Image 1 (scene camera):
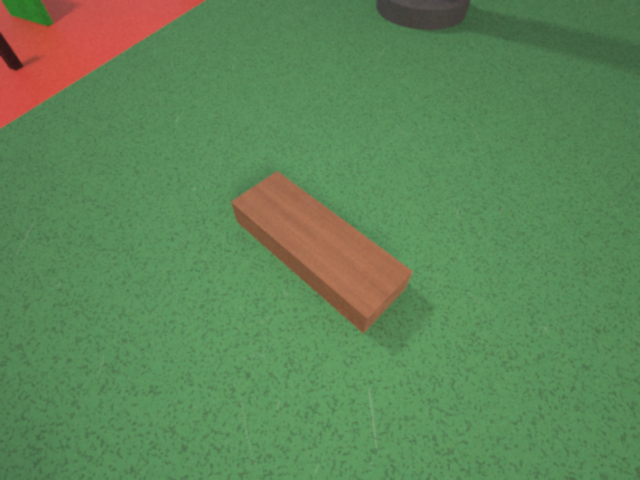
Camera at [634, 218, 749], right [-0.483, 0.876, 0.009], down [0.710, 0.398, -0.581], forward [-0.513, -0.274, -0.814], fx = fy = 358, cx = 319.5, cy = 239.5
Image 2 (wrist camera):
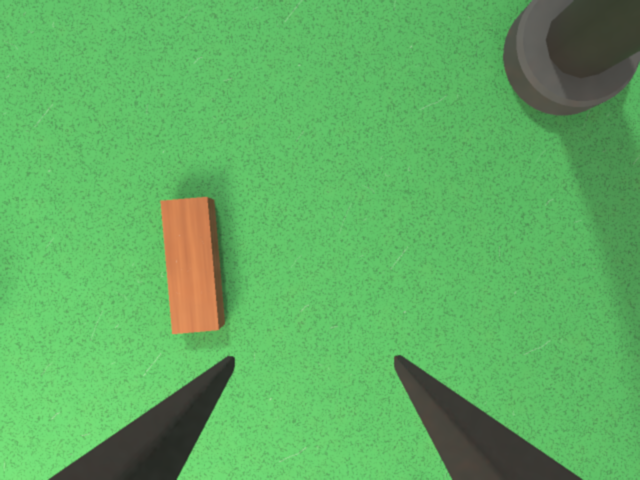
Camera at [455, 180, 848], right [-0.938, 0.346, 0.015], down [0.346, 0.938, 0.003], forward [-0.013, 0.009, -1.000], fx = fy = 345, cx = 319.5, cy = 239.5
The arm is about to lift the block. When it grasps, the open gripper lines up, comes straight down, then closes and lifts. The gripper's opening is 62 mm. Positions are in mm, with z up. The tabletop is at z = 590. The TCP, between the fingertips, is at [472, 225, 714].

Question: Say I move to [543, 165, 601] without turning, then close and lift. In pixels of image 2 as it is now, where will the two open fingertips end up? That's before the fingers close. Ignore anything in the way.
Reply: [147, 262] and [234, 262]

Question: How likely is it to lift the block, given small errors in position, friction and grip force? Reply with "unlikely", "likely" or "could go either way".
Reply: likely

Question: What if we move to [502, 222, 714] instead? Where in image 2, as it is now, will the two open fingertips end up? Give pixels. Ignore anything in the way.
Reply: [158, 382] and [318, 381]

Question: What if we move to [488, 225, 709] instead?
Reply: [198, 372] and [353, 371]

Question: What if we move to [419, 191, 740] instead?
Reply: [336, 232] and [531, 232]

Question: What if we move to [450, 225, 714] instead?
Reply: [286, 343] and [444, 342]
